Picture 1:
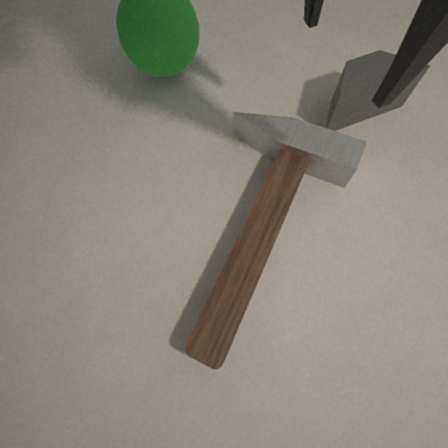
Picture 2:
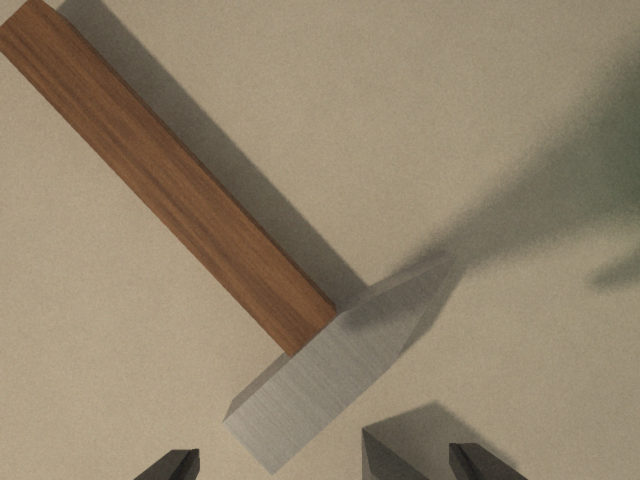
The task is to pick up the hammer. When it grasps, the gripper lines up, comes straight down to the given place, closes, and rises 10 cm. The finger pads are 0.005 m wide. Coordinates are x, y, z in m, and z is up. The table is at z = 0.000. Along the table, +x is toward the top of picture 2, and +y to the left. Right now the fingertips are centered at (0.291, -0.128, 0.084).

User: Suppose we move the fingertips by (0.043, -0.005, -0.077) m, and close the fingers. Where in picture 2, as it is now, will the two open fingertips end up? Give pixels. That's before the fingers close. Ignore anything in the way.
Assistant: (254, 251) and (415, 247)

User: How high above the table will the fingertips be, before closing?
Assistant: 0.007 m

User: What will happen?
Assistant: A finger hits the hammer on the way in.

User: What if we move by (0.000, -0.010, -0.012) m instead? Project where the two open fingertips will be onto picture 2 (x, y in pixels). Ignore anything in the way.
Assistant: (248, 438) and (476, 433)

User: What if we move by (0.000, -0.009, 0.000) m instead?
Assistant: (238, 458) and (486, 453)

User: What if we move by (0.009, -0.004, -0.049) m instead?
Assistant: (244, 366) and (427, 362)

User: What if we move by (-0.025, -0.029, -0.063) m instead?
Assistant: (323, 453) and (492, 449)

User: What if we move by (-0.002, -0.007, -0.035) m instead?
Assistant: (248, 414) and (446, 410)
